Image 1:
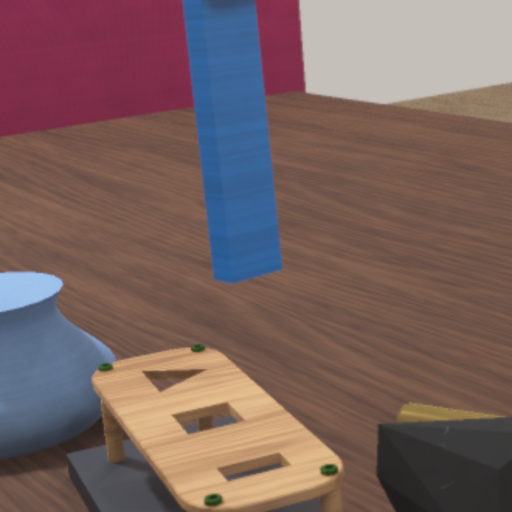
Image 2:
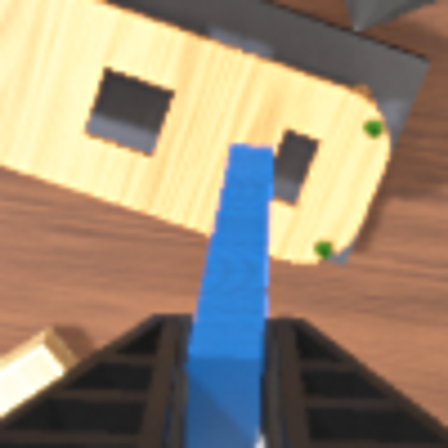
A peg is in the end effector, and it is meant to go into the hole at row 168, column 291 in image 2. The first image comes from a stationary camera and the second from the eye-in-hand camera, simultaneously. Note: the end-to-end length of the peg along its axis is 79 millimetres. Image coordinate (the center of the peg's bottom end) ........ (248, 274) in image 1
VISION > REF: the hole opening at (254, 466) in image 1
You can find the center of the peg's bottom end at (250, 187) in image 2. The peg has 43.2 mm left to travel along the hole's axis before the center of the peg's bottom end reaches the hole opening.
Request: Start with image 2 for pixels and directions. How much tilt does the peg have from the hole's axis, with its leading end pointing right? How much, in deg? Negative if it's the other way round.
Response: 2
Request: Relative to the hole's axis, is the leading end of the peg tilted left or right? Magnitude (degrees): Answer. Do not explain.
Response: right, 2°
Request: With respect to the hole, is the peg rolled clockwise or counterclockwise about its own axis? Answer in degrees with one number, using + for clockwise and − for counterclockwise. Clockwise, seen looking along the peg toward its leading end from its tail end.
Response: -18
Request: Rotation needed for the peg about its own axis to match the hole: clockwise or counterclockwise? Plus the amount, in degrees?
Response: clockwise, 18°
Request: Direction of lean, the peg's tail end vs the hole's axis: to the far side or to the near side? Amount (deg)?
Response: near side, 1°
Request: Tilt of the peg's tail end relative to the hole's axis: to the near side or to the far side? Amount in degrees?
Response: near side, 1°
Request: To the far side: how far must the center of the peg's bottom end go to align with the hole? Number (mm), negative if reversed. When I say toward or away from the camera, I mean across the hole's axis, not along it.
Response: 11.1
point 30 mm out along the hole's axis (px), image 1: (242, 346)
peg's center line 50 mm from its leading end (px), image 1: (226, 64)
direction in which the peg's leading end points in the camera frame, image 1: [0.08, 0.98, 0.20]
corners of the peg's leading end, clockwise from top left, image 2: (229, 143), (274, 145), (270, 229), (227, 227)
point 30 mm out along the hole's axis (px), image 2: (298, 218)
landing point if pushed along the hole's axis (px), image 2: (248, 120)
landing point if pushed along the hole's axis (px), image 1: (263, 442)
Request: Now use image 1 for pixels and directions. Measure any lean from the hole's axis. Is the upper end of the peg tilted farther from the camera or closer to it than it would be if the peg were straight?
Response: farther
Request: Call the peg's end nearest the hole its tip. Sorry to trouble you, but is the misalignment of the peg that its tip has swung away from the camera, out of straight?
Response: No
